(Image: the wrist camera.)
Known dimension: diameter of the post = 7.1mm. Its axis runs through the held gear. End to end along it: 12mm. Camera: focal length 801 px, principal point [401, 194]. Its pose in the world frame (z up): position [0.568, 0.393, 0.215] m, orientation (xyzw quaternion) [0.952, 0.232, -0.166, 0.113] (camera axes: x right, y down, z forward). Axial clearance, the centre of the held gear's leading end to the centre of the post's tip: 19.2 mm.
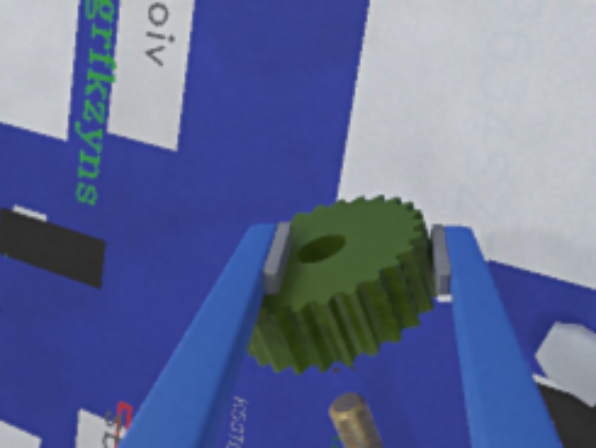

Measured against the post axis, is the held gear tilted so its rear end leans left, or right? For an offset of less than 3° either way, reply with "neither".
neither
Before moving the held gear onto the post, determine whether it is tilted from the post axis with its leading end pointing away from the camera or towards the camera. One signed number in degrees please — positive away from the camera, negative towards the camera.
0
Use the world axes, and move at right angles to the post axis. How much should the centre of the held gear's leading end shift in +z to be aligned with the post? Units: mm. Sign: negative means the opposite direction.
+3.1
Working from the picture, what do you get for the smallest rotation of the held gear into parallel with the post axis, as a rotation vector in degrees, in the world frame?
[0, 0, 0]
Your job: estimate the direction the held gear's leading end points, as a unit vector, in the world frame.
[0.55, -0.75, -0.36]
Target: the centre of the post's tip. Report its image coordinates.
[345, 402]
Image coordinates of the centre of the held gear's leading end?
[343, 304]
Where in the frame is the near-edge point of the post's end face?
[348, 410]
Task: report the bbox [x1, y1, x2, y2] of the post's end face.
[332, 392, 359, 412]
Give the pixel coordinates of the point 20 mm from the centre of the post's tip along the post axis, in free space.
[309, 314]
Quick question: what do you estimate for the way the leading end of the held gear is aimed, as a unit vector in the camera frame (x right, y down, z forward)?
[0.29, 0.86, 0.41]
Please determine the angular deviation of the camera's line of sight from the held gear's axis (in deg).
60
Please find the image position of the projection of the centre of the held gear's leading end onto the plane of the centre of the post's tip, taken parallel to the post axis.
[376, 388]
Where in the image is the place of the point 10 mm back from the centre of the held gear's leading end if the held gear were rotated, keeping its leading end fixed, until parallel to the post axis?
[324, 257]
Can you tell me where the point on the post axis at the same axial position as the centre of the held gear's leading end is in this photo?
[310, 318]
